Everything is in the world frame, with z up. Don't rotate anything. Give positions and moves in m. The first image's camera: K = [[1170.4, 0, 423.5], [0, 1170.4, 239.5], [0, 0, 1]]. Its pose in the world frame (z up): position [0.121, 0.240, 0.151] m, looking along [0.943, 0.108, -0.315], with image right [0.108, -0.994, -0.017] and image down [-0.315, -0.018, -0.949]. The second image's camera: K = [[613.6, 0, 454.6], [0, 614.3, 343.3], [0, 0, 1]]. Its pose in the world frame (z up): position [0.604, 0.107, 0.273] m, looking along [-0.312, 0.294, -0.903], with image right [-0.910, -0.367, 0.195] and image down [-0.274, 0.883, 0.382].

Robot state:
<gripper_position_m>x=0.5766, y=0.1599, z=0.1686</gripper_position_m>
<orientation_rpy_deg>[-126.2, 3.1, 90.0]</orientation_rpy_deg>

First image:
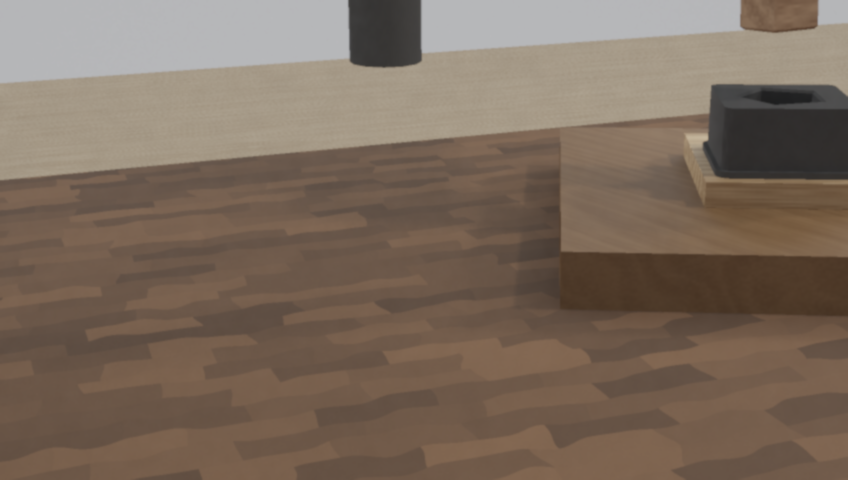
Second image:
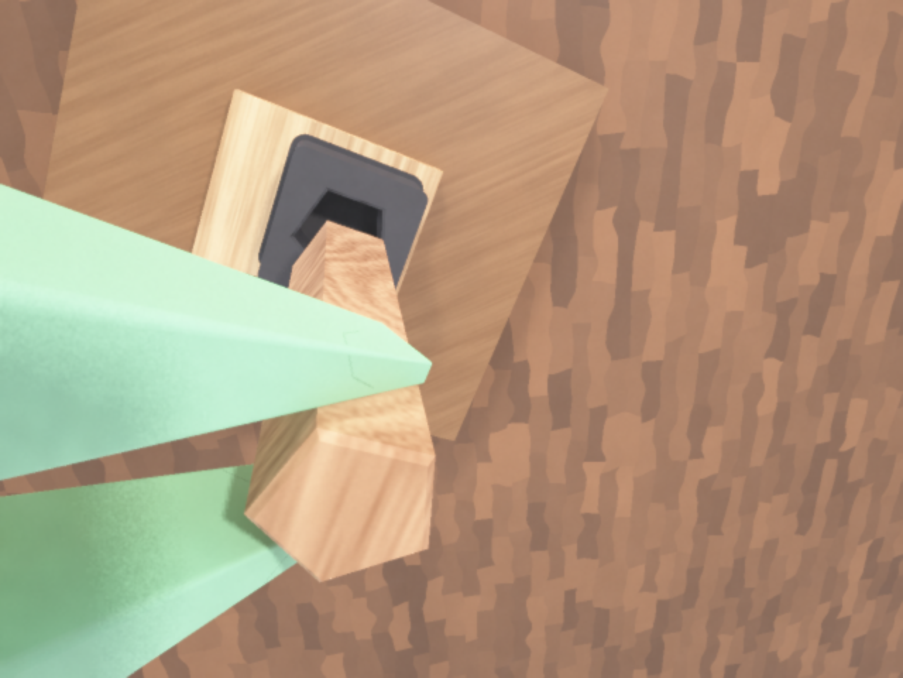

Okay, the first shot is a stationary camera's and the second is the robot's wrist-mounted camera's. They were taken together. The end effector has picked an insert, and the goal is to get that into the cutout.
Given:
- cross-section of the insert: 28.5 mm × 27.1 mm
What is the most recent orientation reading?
[-126.2, 3.1, 90.0]

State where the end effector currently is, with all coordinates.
x=0.5766, y=0.1599, z=0.1686

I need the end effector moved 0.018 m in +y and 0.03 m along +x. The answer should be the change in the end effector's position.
x=0.0300, y=0.0180, z=0.0000

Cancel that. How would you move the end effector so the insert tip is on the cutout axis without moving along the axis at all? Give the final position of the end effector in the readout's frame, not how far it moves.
x=0.5766, y=0.1571, z=0.1686
